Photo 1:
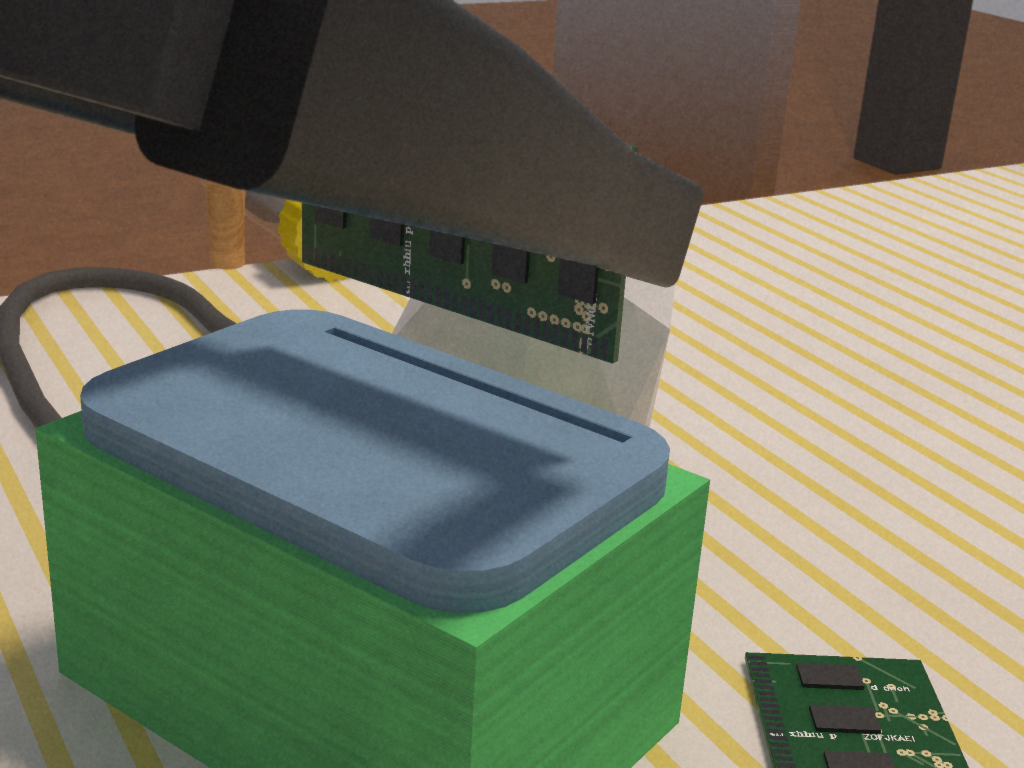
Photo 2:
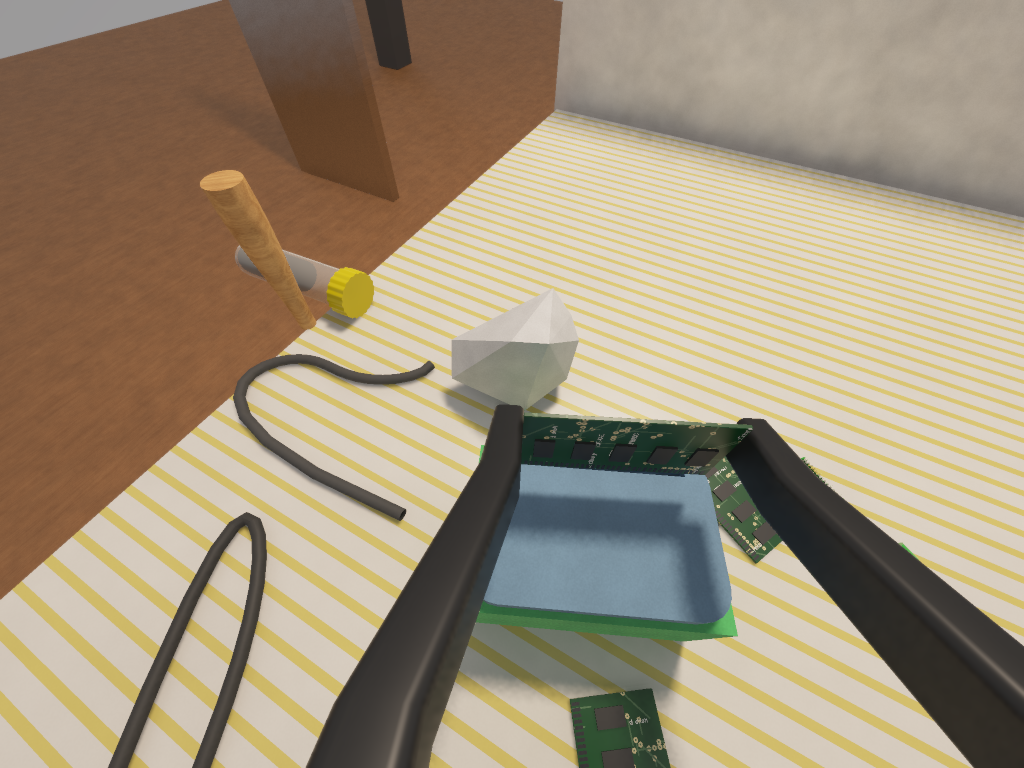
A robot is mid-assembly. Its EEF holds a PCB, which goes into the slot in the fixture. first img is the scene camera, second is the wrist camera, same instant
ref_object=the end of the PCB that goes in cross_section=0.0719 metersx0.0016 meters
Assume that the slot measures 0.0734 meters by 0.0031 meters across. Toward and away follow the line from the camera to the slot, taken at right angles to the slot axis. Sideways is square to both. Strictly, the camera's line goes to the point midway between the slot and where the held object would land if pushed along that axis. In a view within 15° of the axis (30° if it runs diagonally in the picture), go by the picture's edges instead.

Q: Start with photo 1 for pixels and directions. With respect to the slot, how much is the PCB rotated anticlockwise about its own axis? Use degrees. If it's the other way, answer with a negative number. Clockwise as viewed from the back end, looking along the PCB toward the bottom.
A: 1

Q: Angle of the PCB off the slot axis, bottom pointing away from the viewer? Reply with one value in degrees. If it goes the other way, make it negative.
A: 0

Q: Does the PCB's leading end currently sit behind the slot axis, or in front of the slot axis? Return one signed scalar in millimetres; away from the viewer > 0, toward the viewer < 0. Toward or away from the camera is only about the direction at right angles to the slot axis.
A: -6.7

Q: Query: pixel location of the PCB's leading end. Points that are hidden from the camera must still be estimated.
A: (449, 309)

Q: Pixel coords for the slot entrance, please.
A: (467, 380)

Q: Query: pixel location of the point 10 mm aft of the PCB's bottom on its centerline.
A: (451, 257)

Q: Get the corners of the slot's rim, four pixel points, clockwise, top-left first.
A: (323, 330), (334, 326), (631, 436), (622, 442)

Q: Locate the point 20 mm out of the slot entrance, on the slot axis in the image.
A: (471, 283)

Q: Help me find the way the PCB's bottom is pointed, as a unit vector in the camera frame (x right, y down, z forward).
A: [-0.05, 0.91, 0.42]

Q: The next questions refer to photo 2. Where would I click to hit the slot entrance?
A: (600, 466)

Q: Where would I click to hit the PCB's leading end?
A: (612, 468)

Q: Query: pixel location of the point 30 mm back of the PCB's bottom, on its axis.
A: (631, 431)

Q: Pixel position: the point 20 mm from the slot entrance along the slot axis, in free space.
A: (609, 446)

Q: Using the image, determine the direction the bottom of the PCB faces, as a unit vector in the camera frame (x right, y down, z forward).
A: [-0.02, 0.57, 0.82]

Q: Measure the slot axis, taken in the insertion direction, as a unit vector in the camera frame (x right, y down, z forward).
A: [-0.02, 0.57, 0.82]

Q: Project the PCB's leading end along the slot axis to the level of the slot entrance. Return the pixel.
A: (603, 483)

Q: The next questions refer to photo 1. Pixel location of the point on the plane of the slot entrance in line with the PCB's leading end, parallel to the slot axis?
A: (445, 394)

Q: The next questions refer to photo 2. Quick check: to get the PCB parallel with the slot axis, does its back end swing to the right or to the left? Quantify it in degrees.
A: 0°
